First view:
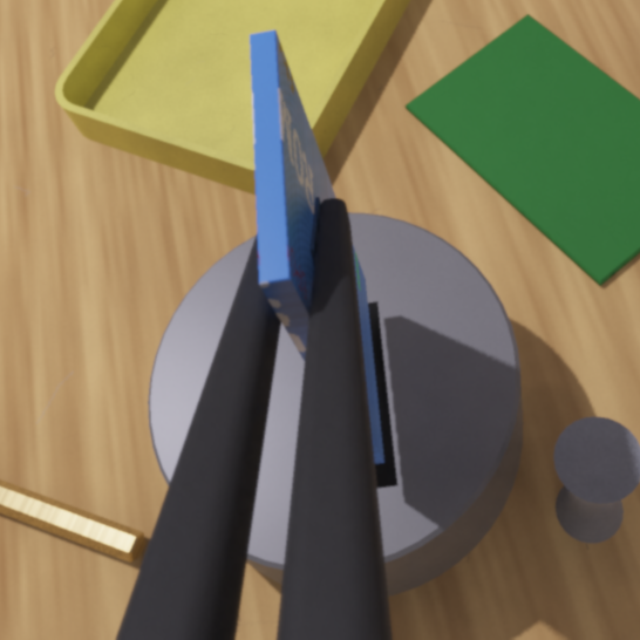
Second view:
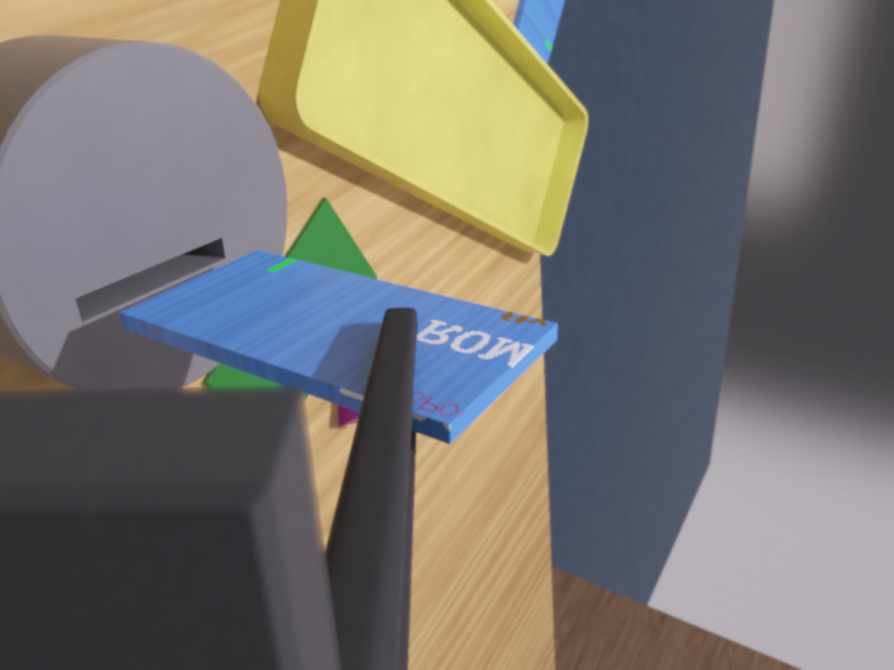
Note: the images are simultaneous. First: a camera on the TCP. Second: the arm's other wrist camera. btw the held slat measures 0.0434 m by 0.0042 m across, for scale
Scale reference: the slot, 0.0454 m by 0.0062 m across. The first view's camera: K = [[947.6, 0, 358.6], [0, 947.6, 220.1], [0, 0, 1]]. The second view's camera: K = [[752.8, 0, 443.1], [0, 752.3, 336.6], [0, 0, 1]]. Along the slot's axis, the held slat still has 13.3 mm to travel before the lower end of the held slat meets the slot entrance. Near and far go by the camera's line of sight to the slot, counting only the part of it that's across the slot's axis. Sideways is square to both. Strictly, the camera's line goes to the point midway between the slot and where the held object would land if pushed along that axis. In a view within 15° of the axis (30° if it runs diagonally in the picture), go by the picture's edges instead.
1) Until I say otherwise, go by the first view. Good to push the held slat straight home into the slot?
Yes. It's lined up and straight, so guide it straight in.

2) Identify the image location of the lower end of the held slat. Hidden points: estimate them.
(365, 367)

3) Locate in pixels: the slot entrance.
(374, 390)

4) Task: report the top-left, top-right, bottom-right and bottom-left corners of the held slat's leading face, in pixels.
(347, 282), (365, 279), (384, 462), (364, 465)

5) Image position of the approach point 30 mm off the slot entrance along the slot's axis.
(352, 341)

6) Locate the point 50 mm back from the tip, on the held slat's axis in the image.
(320, 266)

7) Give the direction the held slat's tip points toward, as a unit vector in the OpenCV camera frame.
[0.16, 0.49, 0.86]

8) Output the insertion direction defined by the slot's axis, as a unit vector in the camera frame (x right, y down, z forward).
[0.16, 0.49, 0.85]

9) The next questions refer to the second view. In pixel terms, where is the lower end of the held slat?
(195, 286)

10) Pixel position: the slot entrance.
(157, 276)

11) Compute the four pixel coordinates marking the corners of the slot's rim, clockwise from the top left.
(75, 298), (222, 237), (225, 258), (81, 322)

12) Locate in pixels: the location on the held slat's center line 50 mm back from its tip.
(353, 332)

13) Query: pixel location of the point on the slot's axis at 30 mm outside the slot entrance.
(241, 300)

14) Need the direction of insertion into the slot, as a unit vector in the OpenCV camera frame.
[-0.85, -0.23, 0.48]

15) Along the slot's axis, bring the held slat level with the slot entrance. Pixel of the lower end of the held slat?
(159, 275)

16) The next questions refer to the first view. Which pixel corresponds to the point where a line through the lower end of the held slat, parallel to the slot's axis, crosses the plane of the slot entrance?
(374, 388)
